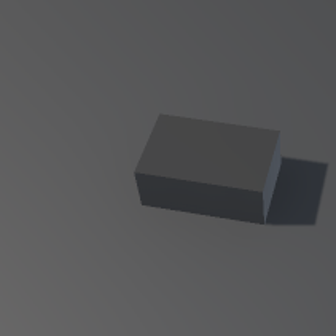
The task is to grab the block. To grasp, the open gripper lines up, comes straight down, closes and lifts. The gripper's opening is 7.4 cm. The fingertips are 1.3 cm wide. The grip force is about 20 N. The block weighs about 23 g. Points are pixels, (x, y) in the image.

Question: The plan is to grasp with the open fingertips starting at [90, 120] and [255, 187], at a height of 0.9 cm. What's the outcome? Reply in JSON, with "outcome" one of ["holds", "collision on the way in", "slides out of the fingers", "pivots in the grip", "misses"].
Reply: {"outcome": "collision on the way in"}
